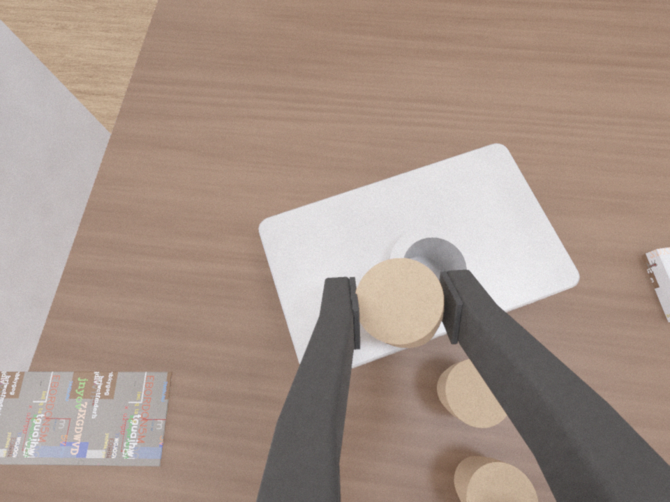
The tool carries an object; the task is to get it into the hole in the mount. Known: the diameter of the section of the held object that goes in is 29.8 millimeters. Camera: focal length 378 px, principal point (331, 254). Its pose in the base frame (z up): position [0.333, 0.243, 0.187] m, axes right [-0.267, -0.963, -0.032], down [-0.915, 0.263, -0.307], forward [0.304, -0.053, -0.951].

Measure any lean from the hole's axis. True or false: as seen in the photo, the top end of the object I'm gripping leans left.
True
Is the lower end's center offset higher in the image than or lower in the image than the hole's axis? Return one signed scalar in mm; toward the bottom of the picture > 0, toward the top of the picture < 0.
25
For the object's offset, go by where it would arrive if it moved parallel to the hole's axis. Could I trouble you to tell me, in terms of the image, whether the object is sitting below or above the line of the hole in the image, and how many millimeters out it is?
Below, 25 mm
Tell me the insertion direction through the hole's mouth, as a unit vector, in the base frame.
[0.00, 0.00, -1.00]
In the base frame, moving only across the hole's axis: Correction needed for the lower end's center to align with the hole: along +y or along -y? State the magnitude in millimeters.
21 mm -y
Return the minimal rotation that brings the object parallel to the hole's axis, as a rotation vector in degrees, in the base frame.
[15, -8, 0]
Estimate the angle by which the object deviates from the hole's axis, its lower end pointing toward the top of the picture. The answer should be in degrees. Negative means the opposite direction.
-4
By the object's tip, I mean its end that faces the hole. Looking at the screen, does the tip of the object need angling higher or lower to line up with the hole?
Higher
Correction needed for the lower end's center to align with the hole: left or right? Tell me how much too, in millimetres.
15 mm right
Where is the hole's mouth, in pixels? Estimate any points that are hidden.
(434, 267)
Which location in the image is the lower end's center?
(409, 317)
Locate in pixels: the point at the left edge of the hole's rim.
(402, 267)
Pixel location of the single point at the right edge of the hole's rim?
(466, 266)
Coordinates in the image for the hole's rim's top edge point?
(431, 237)
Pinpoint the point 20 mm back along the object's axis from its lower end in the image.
(402, 306)
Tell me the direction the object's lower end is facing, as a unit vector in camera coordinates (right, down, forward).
[0.31, 0.35, 0.88]
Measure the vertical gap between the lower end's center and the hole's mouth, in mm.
10
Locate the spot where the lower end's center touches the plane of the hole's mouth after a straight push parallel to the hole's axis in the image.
(405, 320)
